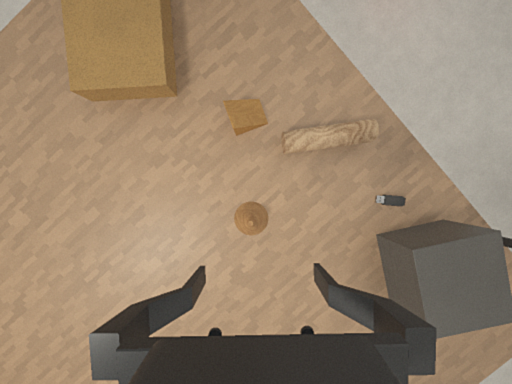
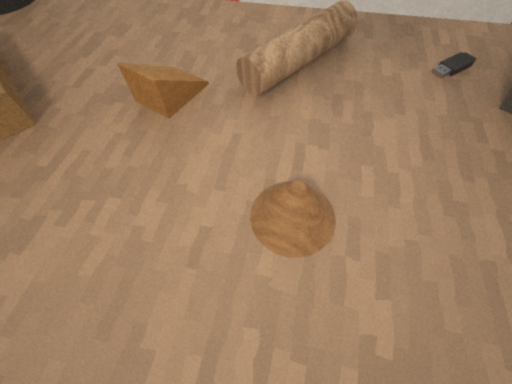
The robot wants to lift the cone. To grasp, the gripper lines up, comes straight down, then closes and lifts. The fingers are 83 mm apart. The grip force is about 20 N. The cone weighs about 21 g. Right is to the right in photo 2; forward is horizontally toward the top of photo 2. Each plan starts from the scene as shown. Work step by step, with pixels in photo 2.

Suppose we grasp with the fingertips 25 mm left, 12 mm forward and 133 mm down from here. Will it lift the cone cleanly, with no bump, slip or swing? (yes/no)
Open fingertips: (225, 222) and (328, 152)
Their height above the table: 23 mm
Way in: clear.
The fingers overlap it by 9 mm from their tips.
They meet a corner or a slope.
That's too steep for friction to hold.
Answer: no

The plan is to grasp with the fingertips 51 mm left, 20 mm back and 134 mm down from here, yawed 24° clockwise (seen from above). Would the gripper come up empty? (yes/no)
Open fingertips: (162, 251) and (306, 217)
Their height above the table: 22 mm
Way in: a finger hits the cone at (305, 198).
Answer: yes
